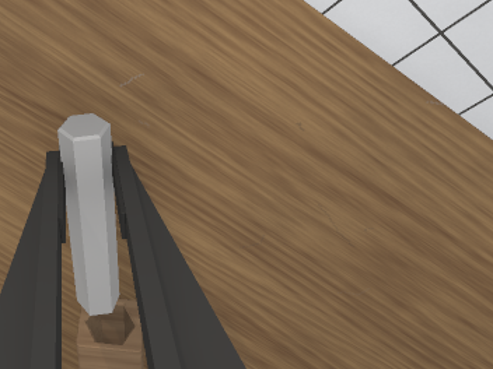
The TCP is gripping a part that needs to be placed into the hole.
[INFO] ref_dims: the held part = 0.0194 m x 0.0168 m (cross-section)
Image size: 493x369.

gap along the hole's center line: 12 mm
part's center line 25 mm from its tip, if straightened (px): [95, 259]
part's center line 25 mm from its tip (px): [95, 259]
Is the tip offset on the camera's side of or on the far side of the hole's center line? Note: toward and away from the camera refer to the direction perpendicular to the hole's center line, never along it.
far side
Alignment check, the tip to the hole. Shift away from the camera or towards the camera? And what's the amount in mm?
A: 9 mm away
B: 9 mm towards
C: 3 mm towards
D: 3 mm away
C
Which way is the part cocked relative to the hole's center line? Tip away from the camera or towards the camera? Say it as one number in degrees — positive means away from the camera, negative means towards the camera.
0
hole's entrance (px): [110, 321]
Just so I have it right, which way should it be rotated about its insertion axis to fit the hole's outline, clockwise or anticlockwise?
Clockwise
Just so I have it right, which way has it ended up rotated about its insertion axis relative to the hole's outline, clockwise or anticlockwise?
Anticlockwise
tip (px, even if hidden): [98, 299]
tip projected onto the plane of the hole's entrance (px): [99, 316]
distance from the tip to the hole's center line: 6 mm
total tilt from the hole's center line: 0°
